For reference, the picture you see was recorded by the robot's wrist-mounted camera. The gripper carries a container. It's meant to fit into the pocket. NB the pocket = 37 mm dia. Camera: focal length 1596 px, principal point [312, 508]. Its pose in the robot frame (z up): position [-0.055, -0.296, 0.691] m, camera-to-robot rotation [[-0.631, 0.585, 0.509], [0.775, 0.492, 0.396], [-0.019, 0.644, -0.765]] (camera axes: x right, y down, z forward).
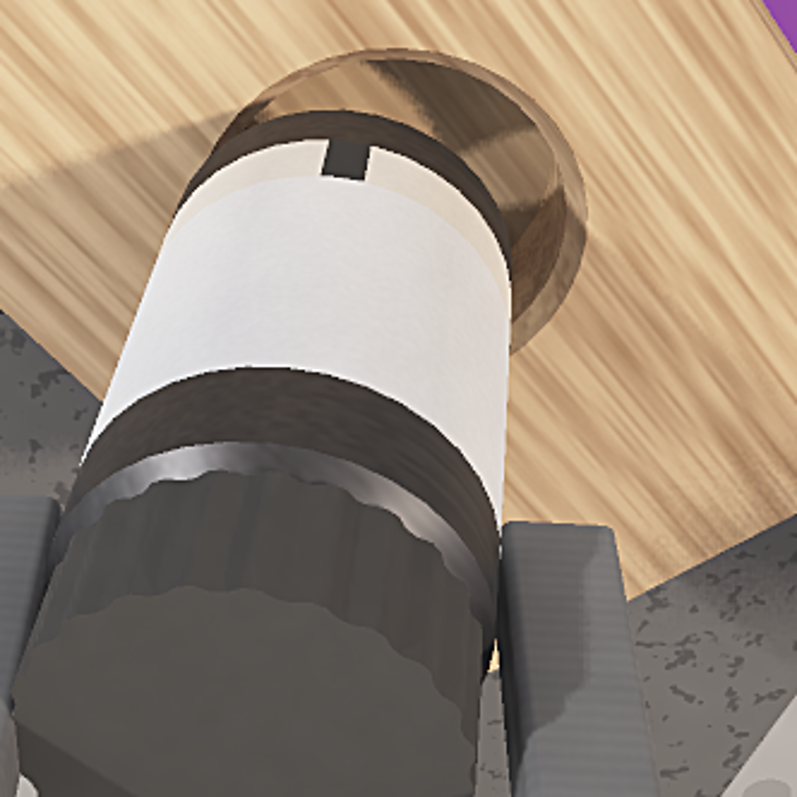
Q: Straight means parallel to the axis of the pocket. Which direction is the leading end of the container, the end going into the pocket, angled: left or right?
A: right
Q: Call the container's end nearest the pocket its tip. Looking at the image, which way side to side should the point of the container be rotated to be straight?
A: Left
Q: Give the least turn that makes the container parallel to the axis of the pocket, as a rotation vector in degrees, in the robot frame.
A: [-5, -4, 0]
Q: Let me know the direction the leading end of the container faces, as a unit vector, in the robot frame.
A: [-0.06, 0.08, -0.99]
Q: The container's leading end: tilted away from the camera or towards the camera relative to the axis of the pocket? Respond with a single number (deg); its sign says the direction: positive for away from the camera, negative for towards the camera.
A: 0
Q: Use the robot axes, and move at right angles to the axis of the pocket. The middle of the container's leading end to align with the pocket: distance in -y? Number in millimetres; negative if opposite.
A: -3.4
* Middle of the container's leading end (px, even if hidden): [341, 258]
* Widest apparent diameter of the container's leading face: 301 px
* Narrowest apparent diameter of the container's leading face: 259 px
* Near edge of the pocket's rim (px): [389, 68]
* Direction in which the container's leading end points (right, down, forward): [0.12, -0.64, 0.76]
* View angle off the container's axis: 31 degrees
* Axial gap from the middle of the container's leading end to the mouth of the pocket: 3.7 mm
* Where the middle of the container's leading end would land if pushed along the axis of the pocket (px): [341, 240]
